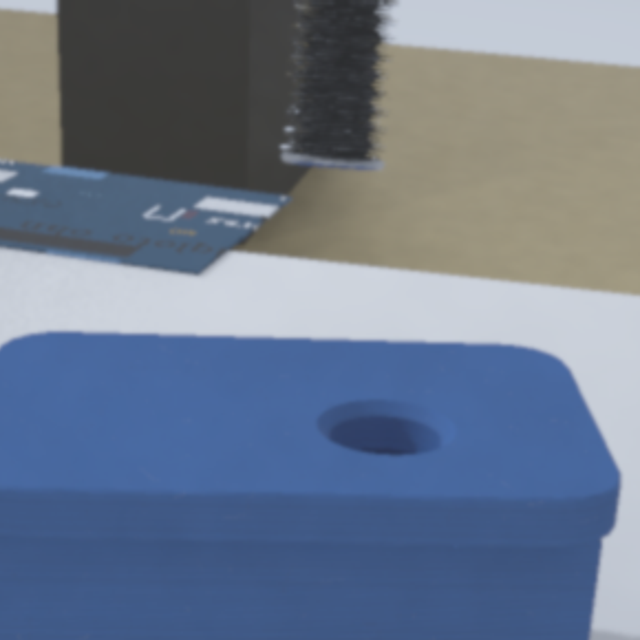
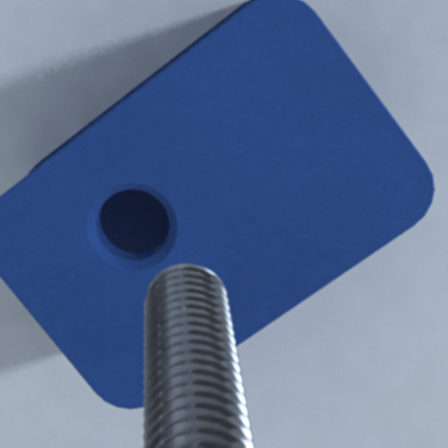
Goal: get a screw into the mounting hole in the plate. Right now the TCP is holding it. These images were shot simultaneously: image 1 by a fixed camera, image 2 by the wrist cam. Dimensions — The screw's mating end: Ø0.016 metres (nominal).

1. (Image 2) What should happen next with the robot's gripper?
Tilt the screw's back end 7° to the left and 9° nearer to the camera, pivoting on its tip. Shift the screw 14.5 mm to the left. Then push it straight in.
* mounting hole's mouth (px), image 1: (386, 426)
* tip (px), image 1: (332, 165)
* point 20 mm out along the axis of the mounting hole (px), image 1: (394, 302)
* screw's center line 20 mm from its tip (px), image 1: (344, 25)
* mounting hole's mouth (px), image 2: (132, 227)
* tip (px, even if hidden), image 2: (186, 297)
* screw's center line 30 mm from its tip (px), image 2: (194, 400)
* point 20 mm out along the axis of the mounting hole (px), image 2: (122, 253)
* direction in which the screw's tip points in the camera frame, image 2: [0.00, -0.37, 0.93]
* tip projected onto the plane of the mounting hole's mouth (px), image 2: (192, 241)
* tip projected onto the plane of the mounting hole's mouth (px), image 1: (322, 397)
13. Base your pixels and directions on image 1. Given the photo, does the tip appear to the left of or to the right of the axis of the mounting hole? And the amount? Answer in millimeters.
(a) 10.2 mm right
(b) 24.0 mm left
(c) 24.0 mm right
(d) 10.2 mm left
d
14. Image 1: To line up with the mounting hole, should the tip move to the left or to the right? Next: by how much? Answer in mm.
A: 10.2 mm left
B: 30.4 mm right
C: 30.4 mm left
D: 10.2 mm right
D
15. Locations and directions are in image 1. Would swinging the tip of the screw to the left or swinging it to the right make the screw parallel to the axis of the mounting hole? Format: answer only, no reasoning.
right
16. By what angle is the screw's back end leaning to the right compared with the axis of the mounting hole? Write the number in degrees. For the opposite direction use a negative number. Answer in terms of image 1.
+2
